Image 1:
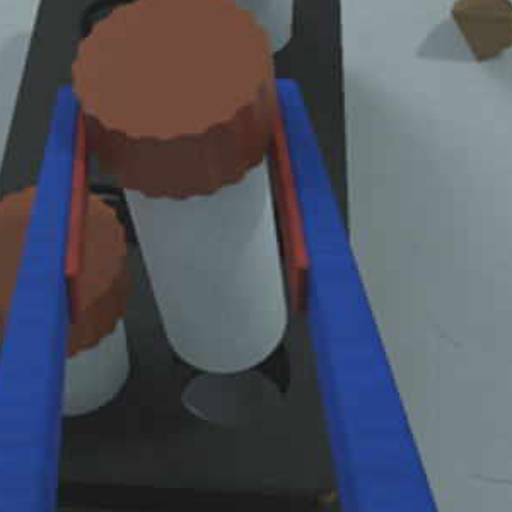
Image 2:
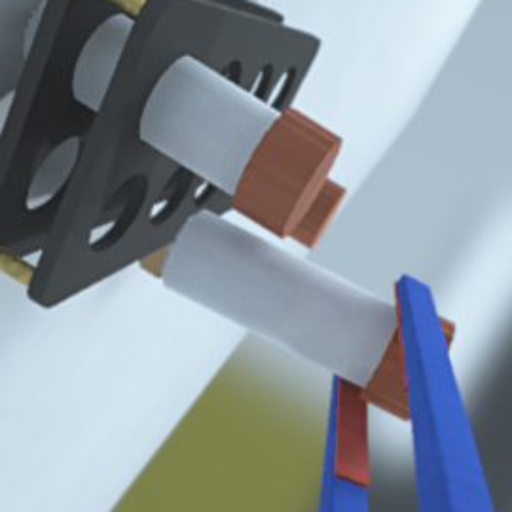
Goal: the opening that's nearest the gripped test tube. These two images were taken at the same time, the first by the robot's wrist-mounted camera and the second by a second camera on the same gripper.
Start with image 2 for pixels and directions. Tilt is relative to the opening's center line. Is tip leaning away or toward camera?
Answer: away

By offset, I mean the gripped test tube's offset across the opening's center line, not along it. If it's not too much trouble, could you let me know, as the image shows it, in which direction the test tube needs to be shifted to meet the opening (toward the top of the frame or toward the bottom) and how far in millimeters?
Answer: Toward the bottom of the frame, 0.9 mm

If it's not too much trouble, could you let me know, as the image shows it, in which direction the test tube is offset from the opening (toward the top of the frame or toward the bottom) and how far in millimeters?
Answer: Toward the top of the frame, 0.9 mm

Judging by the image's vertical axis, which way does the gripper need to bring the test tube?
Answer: Down

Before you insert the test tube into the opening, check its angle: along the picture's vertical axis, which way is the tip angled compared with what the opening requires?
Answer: Down

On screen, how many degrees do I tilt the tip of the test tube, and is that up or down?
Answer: 5°, up
